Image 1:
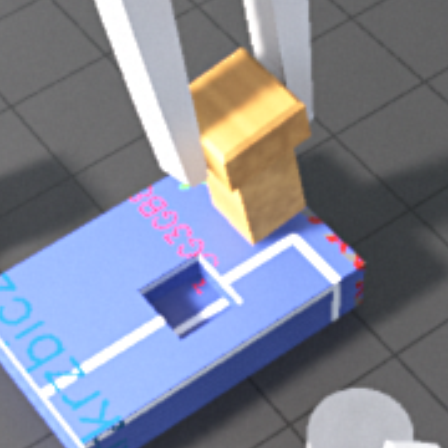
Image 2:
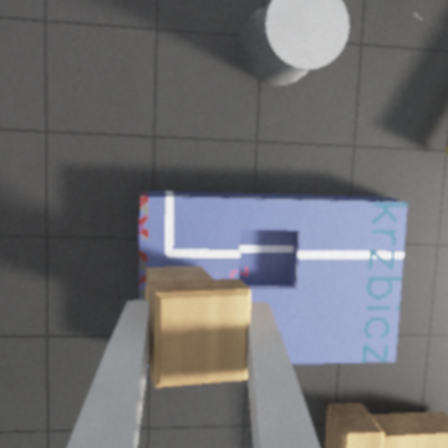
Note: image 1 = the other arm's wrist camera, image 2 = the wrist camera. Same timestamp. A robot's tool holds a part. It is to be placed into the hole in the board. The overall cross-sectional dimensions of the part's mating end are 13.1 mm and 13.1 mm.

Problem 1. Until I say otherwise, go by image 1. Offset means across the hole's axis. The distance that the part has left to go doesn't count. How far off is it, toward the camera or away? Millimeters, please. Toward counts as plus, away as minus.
-20 mm

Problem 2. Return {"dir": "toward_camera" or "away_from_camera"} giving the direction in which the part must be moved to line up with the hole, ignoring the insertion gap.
{"dir": "toward_camera"}

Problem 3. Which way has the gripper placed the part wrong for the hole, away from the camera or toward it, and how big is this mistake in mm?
Away from the camera, 20 mm.

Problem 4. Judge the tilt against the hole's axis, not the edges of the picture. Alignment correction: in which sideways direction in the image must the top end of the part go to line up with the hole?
Right

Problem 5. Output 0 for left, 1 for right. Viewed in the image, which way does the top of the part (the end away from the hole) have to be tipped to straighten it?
1

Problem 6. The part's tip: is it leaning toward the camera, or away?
away

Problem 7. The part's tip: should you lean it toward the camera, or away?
toward

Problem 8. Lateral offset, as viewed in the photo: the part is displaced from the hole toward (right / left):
Right

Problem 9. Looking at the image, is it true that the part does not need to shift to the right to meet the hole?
Yes
